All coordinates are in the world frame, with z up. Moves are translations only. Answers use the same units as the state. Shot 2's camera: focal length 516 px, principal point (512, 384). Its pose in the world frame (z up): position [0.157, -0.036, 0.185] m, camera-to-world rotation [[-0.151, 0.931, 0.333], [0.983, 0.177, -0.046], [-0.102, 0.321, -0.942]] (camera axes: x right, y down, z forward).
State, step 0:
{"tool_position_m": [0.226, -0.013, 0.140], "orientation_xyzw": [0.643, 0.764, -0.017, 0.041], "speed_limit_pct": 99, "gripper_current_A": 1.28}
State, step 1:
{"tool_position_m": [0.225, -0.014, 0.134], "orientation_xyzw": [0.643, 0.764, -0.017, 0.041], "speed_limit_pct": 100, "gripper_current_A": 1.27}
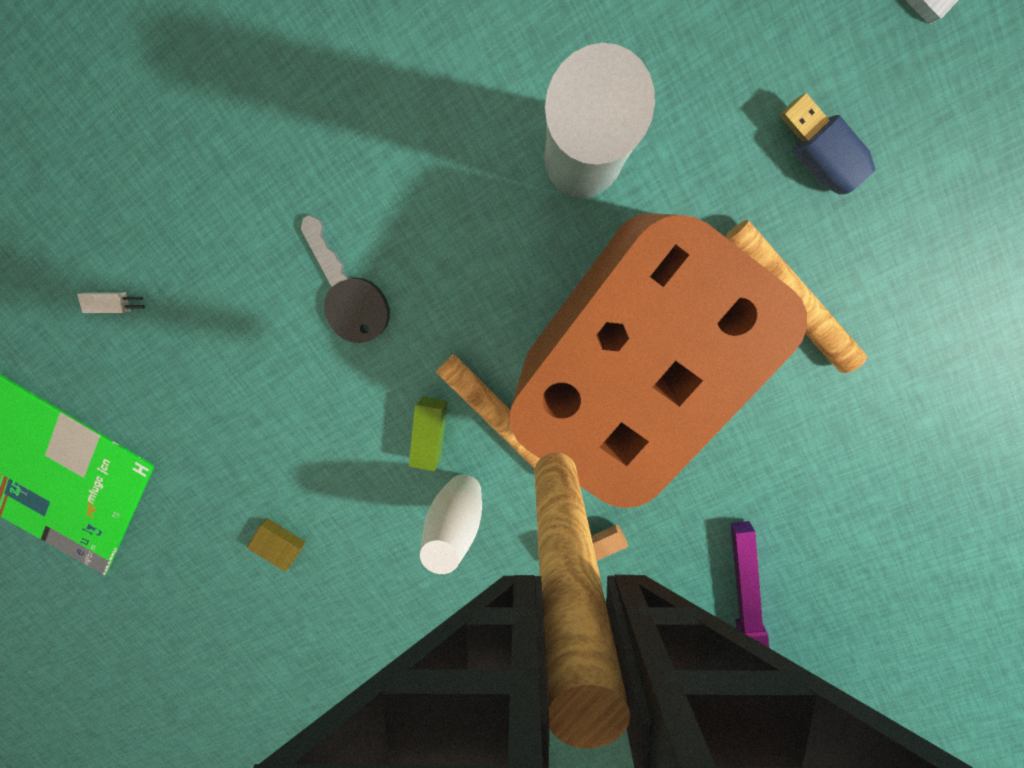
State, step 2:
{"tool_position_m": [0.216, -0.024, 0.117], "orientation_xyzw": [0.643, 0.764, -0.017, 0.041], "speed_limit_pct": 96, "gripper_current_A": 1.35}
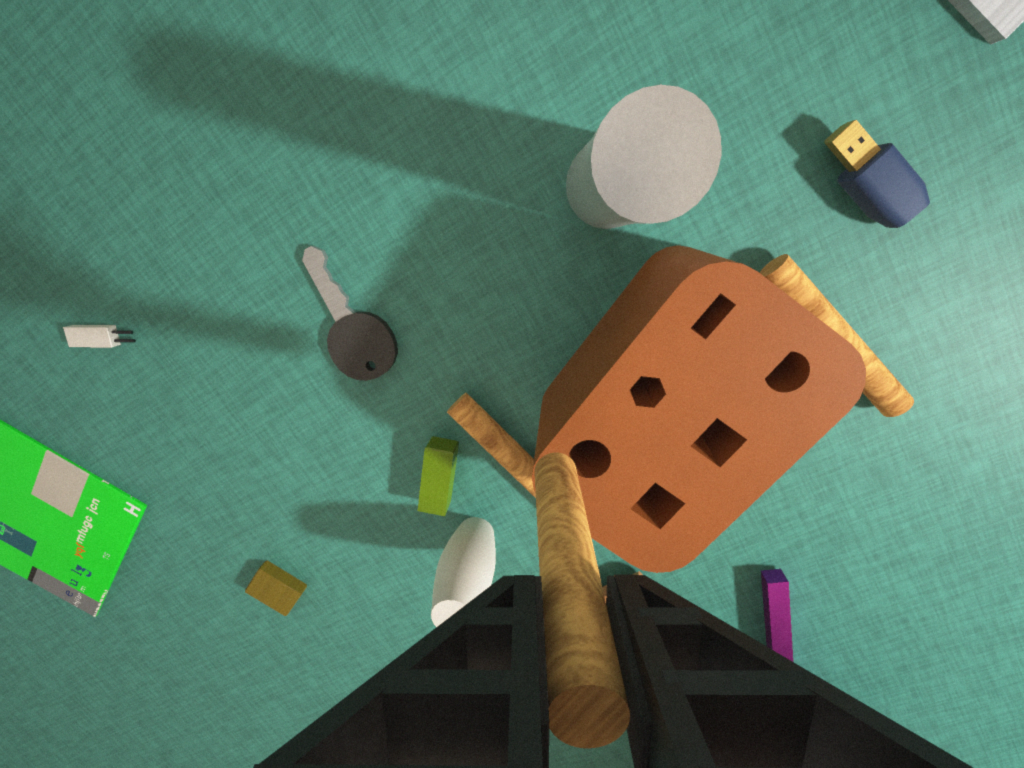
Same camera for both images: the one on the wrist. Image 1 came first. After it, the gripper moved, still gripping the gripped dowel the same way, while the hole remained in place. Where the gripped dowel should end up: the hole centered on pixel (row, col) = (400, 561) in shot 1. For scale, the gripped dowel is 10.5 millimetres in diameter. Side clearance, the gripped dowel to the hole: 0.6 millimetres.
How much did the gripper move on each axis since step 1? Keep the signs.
[-0.009, -0.010, -0.017]
